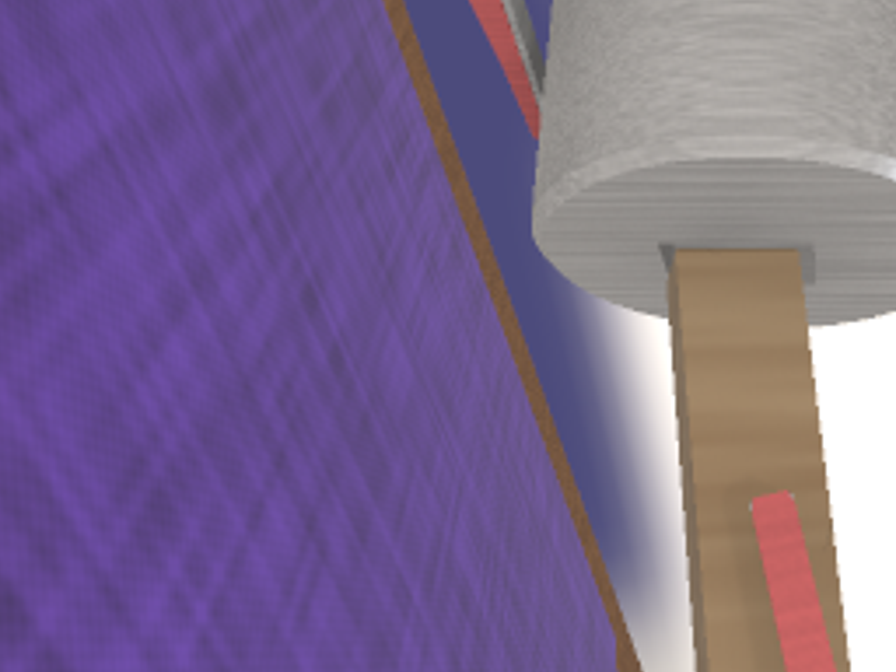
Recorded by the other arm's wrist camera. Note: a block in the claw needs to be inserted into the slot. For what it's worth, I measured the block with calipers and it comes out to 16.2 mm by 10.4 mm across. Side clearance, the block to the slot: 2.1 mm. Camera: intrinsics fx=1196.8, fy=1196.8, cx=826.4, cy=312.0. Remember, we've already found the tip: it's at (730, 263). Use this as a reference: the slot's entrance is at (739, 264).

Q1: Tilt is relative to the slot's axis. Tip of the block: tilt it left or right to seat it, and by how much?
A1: Right by 6.7°

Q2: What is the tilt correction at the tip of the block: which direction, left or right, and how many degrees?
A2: Right, 6.7°

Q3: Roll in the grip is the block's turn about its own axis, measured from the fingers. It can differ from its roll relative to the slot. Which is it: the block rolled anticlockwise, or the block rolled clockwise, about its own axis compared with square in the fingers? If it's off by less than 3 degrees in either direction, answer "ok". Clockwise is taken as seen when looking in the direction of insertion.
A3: clockwise

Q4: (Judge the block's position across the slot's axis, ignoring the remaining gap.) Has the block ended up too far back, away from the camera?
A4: No

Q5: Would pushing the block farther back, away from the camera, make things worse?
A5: No

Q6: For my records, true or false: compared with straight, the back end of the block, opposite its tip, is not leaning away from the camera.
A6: True

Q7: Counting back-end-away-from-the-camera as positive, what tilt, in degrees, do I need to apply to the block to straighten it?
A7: 2.7 degrees

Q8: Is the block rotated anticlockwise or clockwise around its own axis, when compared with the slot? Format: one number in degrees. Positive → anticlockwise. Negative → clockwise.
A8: -13.5

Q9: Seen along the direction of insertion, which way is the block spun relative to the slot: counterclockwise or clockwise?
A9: It's spun clockwise.

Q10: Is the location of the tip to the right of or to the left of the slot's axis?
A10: left
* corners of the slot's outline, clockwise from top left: (657, 242), (814, 242), (815, 284), (671, 284)
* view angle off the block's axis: 64.4 degrees
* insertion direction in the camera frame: [0.00, -0.93, 0.36]
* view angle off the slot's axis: 66.9 degrees
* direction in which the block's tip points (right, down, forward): [-0.12, -0.91, 0.39]
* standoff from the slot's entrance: 1.2 mm
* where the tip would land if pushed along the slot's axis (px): (731, 254)
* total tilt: 7.2 degrees
